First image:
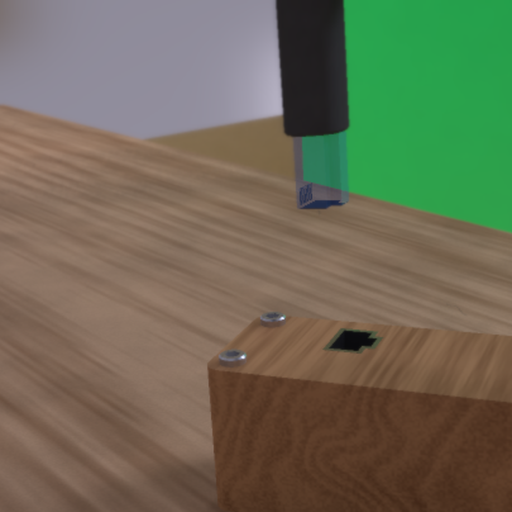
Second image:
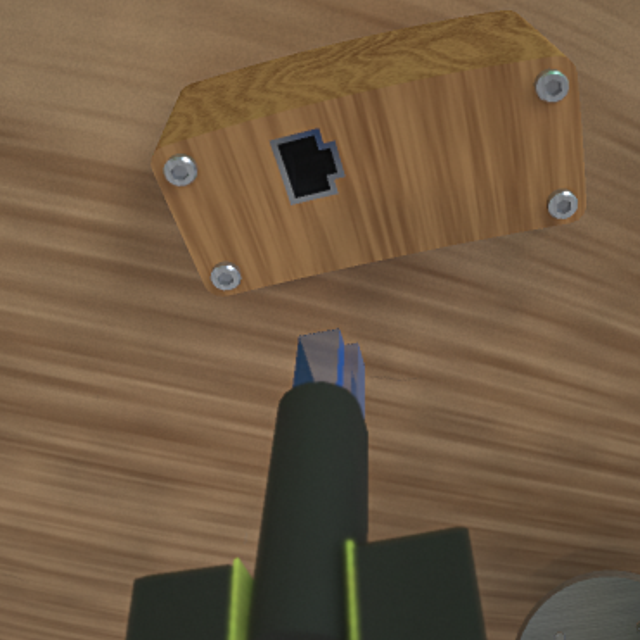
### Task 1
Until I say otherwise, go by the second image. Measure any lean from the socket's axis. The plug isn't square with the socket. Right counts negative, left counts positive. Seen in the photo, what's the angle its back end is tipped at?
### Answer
4°

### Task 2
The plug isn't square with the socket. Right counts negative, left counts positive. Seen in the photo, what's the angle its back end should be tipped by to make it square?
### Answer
-4°

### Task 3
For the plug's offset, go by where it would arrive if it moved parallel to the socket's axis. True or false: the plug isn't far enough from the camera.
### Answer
False

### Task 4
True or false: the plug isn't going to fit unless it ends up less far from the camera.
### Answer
True

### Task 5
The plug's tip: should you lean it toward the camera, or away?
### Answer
toward

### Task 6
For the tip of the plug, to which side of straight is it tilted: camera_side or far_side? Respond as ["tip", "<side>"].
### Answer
["tip", "far_side"]

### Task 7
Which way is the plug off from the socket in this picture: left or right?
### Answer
right
